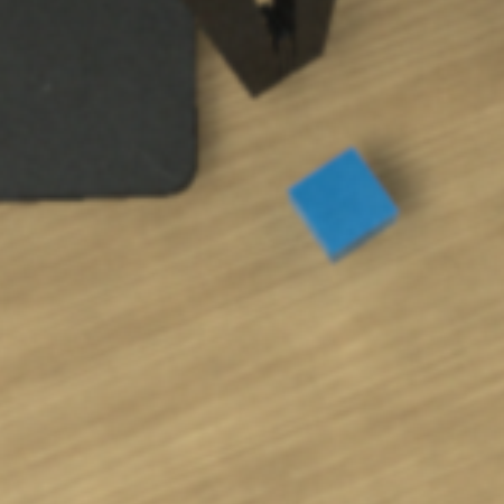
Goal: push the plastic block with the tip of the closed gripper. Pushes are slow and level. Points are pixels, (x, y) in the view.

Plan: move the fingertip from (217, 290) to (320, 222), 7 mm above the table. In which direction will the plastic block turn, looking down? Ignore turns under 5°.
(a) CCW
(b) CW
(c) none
c
